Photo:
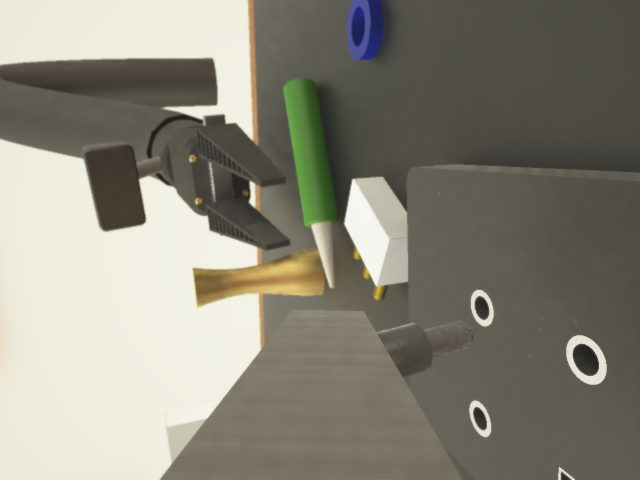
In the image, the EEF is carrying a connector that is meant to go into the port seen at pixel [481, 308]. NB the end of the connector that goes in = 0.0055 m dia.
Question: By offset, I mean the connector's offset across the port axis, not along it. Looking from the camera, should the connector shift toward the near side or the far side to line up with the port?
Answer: Far side
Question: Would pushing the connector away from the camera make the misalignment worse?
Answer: No
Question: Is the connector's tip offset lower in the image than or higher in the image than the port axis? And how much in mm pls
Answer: 4.7 mm lower
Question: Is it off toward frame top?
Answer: No
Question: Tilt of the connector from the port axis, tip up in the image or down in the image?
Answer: Up
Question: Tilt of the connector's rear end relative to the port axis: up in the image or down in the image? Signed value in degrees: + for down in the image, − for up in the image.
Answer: 4
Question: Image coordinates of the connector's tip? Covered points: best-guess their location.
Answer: (466, 333)
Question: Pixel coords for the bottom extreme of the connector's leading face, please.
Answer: (469, 342)
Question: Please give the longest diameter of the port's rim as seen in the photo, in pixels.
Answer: 25
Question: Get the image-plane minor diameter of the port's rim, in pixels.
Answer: 14
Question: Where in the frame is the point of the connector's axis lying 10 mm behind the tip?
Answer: (423, 345)
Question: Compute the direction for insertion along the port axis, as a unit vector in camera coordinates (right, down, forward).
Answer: [0.95, -0.11, 0.29]
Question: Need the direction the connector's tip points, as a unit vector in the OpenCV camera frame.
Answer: [0.93, -0.17, 0.32]
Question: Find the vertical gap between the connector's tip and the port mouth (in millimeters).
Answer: 15.2
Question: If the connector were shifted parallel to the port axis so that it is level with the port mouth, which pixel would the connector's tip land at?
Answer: (529, 321)
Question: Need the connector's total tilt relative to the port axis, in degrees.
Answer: 4
